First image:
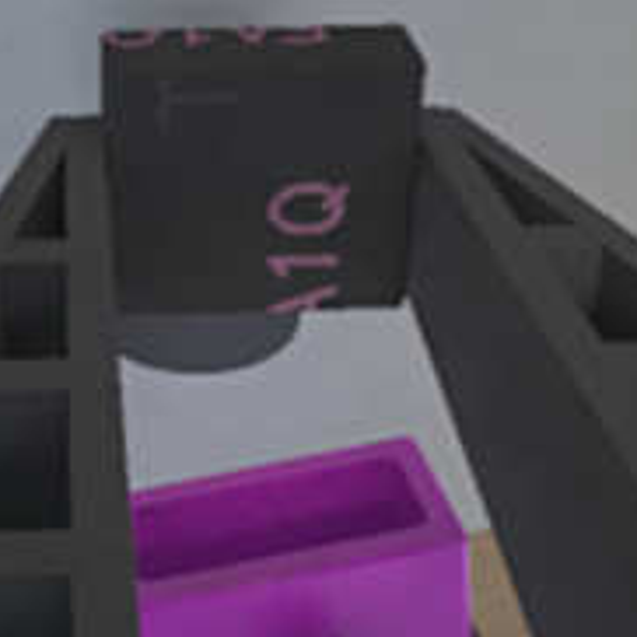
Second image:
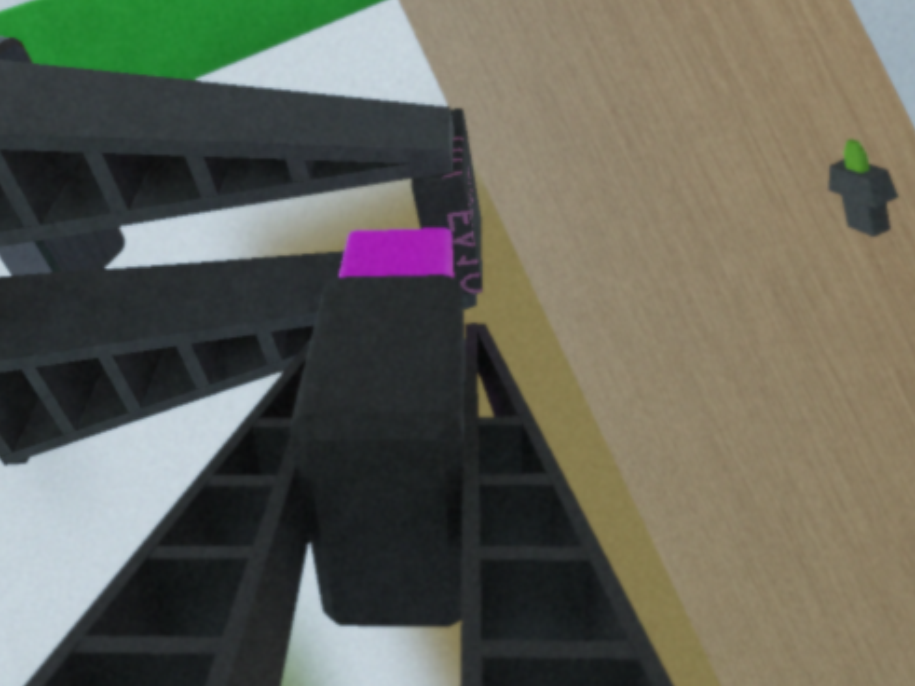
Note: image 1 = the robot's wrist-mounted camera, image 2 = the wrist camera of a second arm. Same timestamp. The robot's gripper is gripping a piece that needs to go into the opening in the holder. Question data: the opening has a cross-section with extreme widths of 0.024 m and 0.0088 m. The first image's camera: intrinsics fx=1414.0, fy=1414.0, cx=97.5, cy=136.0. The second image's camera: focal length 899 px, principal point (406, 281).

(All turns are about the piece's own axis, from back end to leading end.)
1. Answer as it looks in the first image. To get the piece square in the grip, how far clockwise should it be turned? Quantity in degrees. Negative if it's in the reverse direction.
0
